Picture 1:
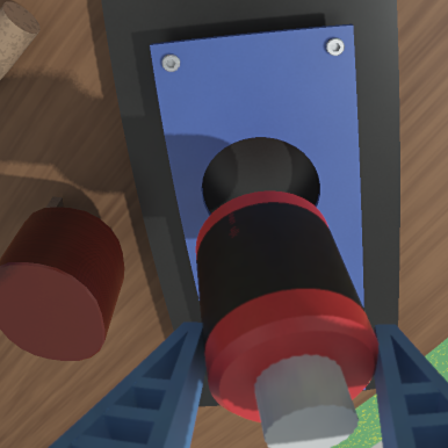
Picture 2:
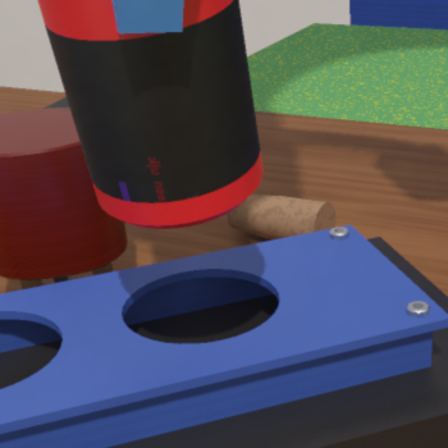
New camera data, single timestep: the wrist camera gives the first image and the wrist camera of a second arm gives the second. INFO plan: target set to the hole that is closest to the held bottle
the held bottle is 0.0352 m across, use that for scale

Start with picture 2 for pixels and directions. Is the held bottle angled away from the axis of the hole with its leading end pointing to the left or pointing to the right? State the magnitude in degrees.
Right, 4.1 deg
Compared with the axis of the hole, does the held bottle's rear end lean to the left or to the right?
Left
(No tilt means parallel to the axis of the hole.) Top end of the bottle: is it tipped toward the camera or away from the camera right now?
toward
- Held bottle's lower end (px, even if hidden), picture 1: (262, 242)
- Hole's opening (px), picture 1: (261, 192)
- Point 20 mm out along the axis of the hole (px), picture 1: (262, 226)
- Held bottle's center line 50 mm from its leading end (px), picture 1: (302, 398)
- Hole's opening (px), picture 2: (201, 303)
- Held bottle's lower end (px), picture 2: (182, 189)
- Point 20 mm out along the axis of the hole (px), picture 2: (189, 220)
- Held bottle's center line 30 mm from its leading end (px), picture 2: (149, 41)
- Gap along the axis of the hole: 27 mm
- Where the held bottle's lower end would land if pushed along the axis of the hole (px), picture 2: (198, 304)
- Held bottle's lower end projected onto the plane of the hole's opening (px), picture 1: (260, 193)
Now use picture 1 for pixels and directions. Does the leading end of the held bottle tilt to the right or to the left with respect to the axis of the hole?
Left
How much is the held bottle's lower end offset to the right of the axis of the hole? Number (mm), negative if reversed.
0
